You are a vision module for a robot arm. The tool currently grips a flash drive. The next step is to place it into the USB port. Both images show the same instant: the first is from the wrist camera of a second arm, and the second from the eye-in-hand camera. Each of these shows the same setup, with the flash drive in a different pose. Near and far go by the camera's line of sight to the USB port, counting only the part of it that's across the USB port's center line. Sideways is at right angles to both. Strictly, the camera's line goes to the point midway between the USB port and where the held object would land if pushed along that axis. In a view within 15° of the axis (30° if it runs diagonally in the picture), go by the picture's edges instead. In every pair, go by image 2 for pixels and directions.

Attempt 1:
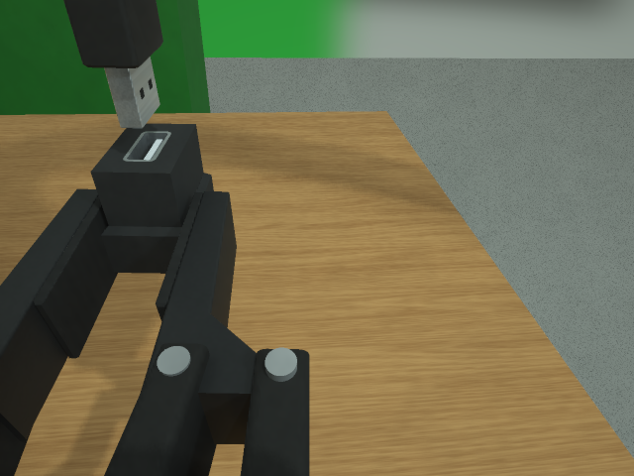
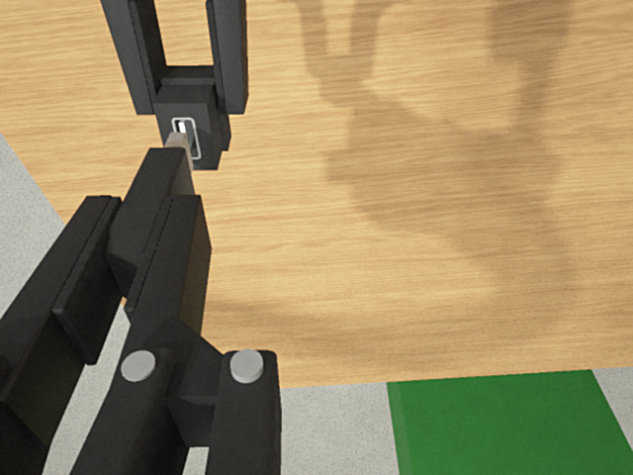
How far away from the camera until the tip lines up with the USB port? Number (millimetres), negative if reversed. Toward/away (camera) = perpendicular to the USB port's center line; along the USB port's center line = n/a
0.0
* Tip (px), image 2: [182, 150]
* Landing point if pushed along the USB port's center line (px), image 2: [186, 139]
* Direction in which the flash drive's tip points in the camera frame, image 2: [-0.02, -0.67, 0.74]
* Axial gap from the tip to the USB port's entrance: 6.6 mm

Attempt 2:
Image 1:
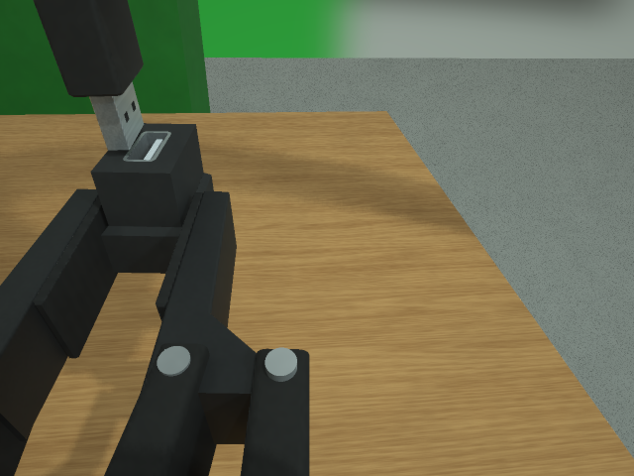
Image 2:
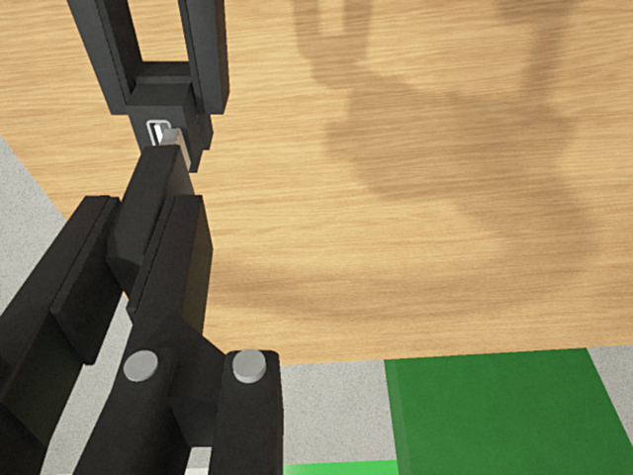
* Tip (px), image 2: [178, 146]
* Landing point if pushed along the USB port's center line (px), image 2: [179, 143]
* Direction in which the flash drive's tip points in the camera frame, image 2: [-0.05, -0.70, 0.72]
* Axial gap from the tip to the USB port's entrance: 1.5 mm

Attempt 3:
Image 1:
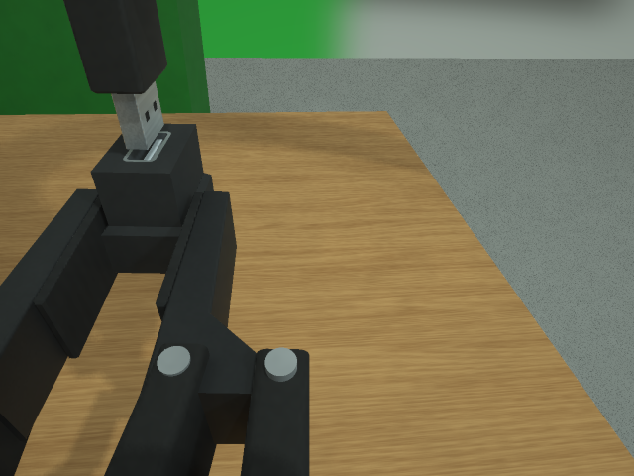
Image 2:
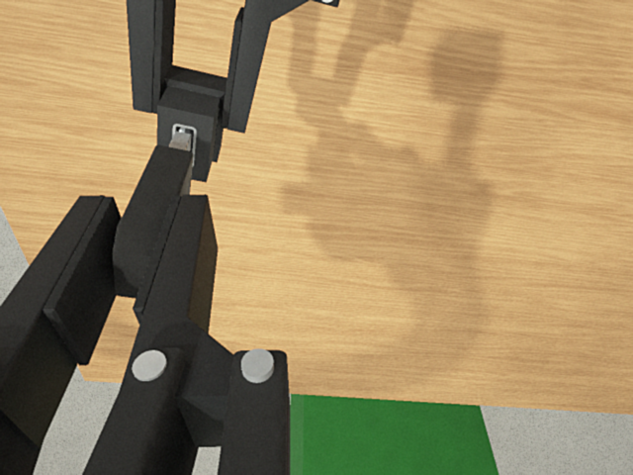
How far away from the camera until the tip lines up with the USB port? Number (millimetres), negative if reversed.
0.0
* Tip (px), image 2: [182, 150]
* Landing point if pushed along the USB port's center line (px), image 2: [183, 146]
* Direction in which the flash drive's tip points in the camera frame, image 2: [-0.03, -0.67, 0.74]
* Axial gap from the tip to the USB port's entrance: 2.0 mm

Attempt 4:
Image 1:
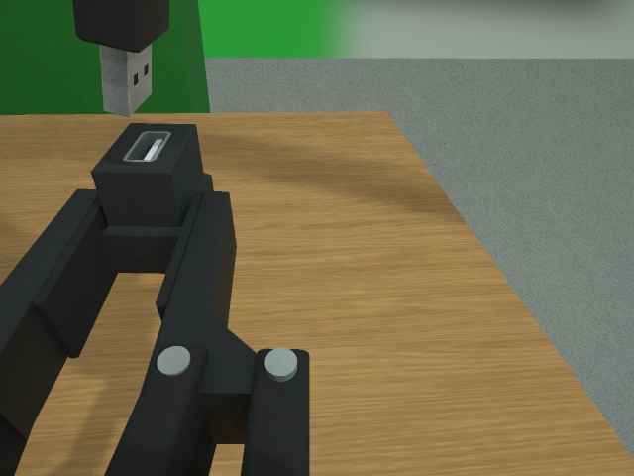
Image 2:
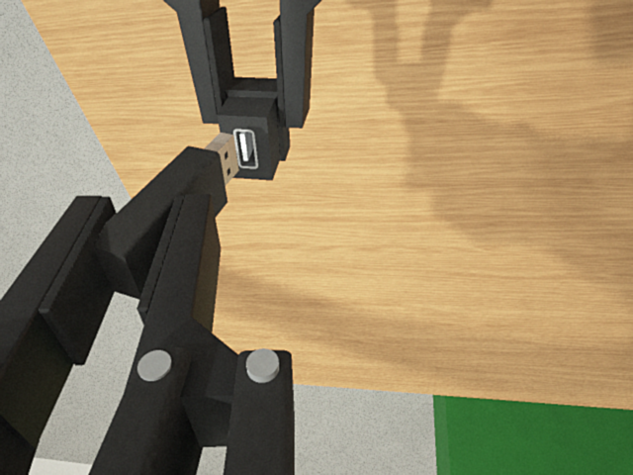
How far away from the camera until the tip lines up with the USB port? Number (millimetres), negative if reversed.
+5.1
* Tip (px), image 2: [229, 151]
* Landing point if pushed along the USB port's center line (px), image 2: [240, 131]
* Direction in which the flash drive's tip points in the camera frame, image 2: [0.34, -0.65, 0.68]
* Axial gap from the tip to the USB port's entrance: 11.9 mm

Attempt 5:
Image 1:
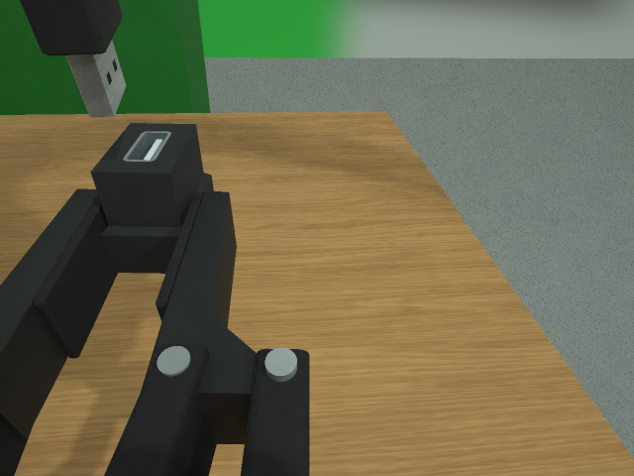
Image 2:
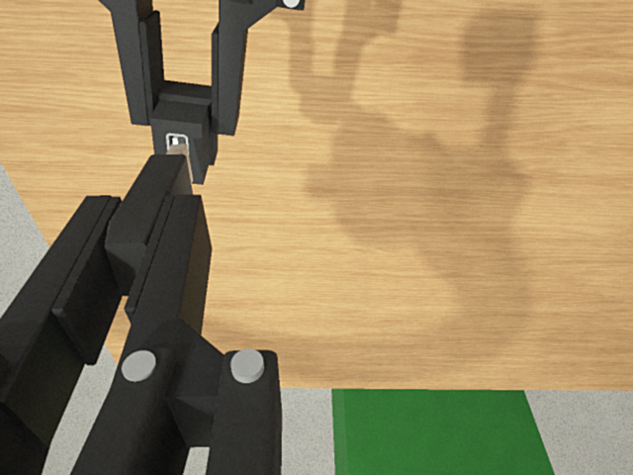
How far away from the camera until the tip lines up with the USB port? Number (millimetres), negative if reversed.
+5.2
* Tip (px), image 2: [182, 162]
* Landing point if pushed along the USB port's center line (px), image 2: [189, 143]
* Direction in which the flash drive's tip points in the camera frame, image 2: [-0.04, -0.58, 0.81]
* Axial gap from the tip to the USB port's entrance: 11.2 mm
